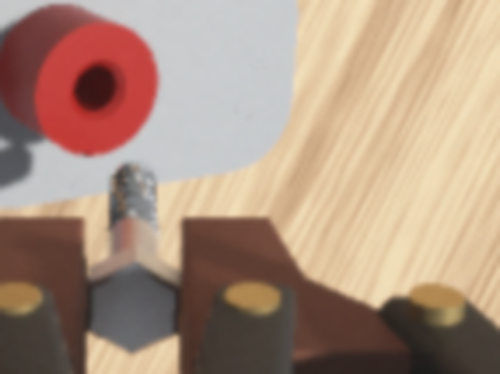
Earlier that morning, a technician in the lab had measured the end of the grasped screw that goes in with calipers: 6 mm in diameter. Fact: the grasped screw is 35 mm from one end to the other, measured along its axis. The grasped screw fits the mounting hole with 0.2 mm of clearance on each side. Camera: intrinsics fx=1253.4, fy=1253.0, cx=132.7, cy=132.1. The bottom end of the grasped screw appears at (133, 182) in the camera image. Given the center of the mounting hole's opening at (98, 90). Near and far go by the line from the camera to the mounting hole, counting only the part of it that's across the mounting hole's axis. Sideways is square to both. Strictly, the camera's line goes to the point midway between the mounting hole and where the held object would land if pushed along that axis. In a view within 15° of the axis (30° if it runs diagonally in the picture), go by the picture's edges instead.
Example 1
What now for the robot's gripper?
Swing the grasped screw's tail end 17° toward the top of the picture and 24° to the far side, pivoting on its tip. Move the grasped screw 7.9 mm toward the top of the picture and 6.2 mm to the near side. Then guide it straight in.
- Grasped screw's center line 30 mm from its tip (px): (133, 290)
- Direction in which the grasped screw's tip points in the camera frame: [0.00, -0.34, 0.94]
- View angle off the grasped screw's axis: 22°
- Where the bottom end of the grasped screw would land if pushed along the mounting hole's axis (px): (102, 162)
